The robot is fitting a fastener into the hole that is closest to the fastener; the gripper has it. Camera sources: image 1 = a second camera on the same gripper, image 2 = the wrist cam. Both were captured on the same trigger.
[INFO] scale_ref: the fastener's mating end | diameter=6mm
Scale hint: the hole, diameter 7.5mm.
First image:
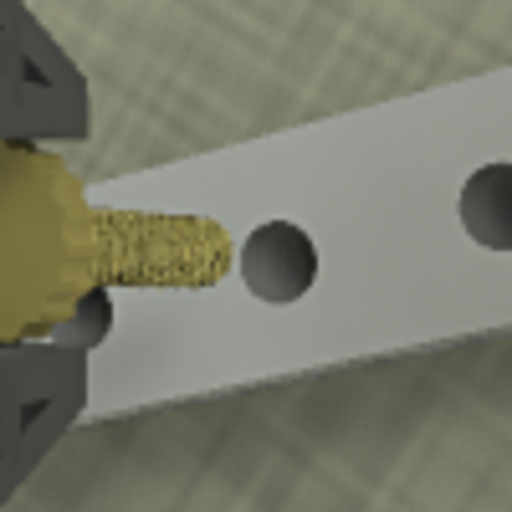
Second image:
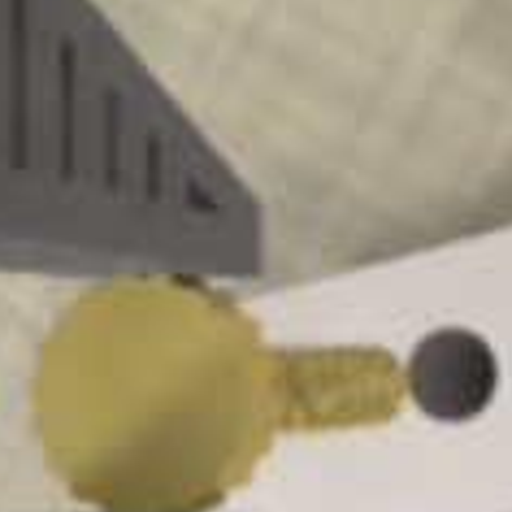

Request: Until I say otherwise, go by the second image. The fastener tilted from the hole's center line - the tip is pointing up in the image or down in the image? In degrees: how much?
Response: 1° up
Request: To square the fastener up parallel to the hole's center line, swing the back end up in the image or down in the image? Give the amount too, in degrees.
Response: 1° up
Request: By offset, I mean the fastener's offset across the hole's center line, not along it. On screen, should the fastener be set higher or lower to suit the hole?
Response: higher
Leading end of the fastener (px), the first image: x=202, y=252
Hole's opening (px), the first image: x=278, y=262
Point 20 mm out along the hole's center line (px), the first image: x=178, y=264
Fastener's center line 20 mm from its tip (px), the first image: x=85, y=246
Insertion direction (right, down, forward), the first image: [0.50, 0.02, 0.87]
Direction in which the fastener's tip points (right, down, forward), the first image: [0.49, 0.04, 0.87]
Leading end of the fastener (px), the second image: x=370, y=386
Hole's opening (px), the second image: x=451, y=375
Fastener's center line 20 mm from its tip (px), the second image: x=251, y=391
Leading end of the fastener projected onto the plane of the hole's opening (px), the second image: x=448, y=387
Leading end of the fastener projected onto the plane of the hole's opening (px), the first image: x=280, y=252
